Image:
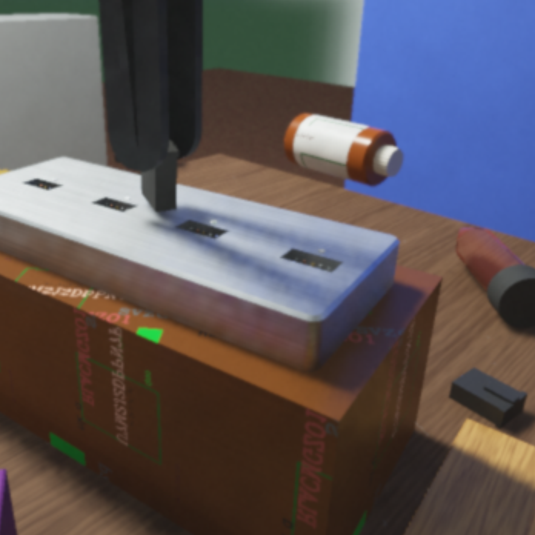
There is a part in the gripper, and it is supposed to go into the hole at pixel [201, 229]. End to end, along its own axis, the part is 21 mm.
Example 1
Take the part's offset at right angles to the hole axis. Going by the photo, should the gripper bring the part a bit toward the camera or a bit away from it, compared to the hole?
A bit toward the camera, 19.4 mm.
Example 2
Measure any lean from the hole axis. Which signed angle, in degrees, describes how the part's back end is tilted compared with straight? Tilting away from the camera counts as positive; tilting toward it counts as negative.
-5°
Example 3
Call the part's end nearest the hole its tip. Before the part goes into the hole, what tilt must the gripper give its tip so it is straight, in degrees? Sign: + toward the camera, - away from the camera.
+5°
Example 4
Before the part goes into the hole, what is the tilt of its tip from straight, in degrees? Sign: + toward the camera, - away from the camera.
-5°
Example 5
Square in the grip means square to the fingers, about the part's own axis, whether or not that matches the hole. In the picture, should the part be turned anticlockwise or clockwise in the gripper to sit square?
anticlockwise
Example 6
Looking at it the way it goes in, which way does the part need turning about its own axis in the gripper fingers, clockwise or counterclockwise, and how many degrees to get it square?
31° counterclockwise
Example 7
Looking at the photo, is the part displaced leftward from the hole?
Yes
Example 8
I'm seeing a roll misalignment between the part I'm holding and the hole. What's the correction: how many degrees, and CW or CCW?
31° CCW
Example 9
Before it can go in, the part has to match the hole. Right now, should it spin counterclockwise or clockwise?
counterclockwise
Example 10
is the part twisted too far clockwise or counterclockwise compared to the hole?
clockwise
